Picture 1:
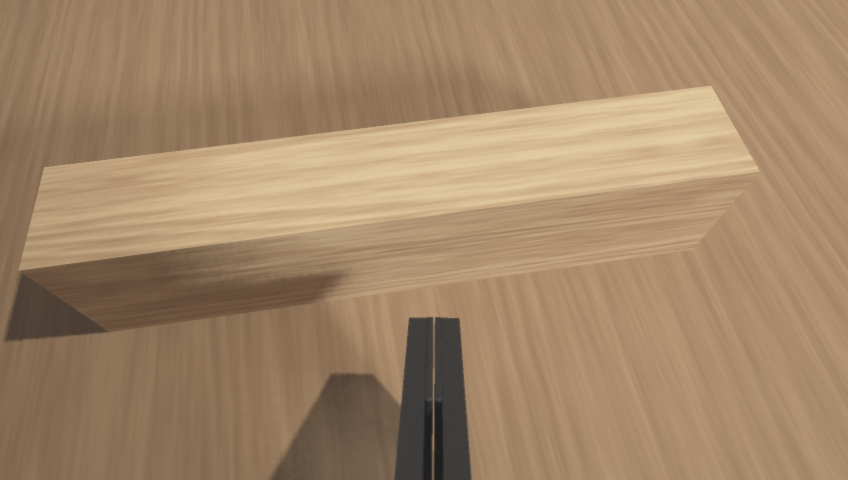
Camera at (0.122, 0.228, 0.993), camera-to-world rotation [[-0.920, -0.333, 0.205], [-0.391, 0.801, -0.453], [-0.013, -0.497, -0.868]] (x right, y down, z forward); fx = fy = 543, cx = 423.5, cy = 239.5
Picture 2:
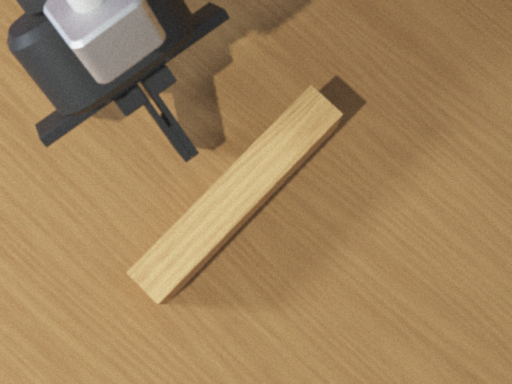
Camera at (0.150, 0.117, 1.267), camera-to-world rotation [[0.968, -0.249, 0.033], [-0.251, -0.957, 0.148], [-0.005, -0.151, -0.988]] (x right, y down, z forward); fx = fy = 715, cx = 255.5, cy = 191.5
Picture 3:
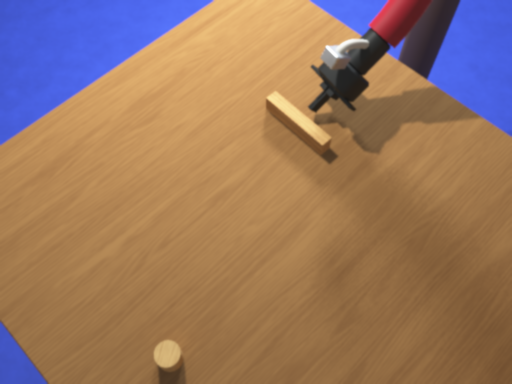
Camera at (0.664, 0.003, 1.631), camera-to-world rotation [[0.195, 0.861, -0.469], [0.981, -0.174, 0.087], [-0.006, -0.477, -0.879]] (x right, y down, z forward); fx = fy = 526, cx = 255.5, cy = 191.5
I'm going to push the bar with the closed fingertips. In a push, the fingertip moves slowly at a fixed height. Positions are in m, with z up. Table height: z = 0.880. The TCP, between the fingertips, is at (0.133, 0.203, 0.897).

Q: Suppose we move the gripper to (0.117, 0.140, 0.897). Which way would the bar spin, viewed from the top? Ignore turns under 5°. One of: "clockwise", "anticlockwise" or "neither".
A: anticlockwise

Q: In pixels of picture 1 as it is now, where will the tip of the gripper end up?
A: (604, 144)

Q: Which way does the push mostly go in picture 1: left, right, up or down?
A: up

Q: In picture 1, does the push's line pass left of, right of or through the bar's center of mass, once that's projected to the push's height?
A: Right of it

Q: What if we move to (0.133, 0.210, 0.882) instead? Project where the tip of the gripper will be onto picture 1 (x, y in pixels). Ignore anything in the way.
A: (420, 426)
